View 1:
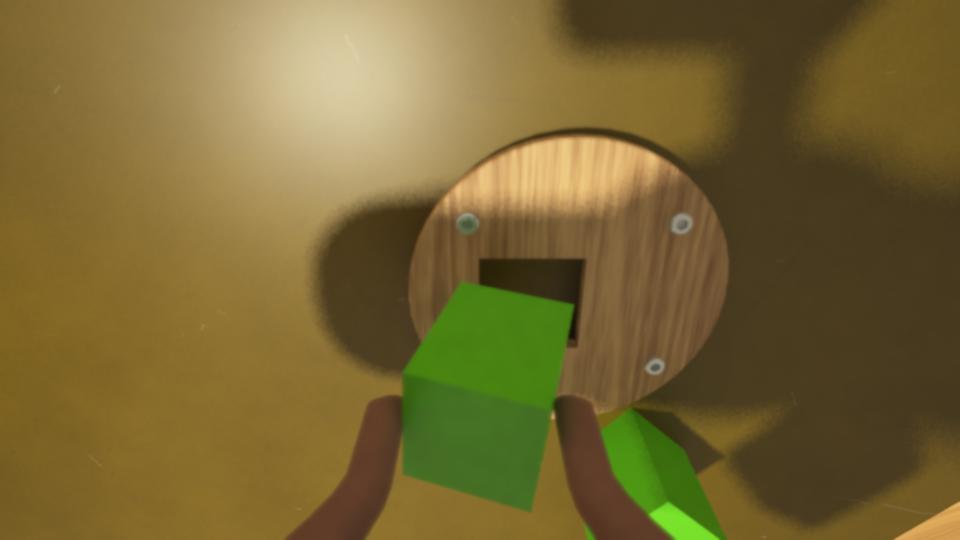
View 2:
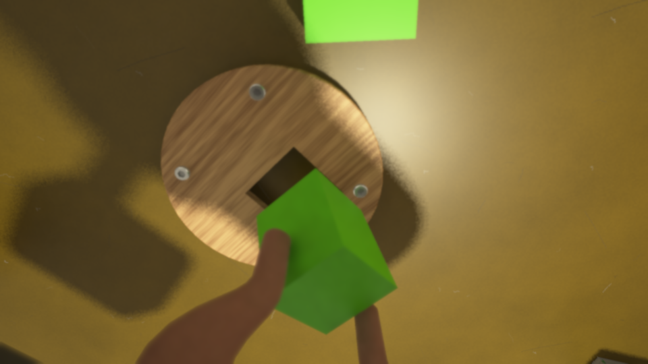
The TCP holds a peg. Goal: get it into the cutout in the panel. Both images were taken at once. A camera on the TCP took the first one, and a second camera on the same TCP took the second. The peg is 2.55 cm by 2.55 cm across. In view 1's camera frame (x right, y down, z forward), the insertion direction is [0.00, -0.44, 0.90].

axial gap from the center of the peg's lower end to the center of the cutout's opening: 10.7 mm
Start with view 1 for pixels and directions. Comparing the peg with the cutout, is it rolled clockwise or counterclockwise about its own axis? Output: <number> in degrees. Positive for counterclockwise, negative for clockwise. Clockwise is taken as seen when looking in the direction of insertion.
-4.6
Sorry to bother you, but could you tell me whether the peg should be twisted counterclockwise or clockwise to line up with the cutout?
Counterclockwise
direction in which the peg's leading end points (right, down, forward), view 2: [-0.21, -0.57, 0.79]
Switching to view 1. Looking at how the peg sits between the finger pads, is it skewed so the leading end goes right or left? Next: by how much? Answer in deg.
right, 15.7 degrees
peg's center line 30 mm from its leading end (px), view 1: (474, 432)
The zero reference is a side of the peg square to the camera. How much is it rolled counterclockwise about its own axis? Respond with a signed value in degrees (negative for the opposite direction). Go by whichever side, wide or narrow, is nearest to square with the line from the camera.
11.3
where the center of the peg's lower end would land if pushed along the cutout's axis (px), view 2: (311, 198)
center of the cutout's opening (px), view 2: (295, 193)
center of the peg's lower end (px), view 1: (510, 339)
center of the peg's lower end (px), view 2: (310, 213)
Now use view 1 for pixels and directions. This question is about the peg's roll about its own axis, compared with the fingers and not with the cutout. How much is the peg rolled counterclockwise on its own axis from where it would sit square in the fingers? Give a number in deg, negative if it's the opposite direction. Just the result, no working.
-4.4
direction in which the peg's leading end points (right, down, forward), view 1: [0.27, -0.44, 0.85]
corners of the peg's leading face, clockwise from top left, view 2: (256, 216), (315, 168), (361, 210), (306, 250)
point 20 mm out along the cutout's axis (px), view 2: (290, 223)
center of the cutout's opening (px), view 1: (530, 305)
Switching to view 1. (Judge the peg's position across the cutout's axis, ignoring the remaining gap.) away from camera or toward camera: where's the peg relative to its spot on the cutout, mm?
away from camera, 2.2 mm
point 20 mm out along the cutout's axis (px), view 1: (539, 352)
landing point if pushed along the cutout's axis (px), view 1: (508, 315)
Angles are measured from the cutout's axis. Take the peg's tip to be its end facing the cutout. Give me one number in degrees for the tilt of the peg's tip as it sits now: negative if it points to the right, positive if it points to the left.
-15.7°
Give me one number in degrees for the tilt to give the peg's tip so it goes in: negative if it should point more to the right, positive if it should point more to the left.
+15.7°
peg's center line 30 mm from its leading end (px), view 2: (331, 285)
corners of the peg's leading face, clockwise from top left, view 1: (461, 281), (573, 304), (556, 394), (455, 369)
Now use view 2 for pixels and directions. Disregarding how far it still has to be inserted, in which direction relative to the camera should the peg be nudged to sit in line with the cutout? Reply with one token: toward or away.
toward
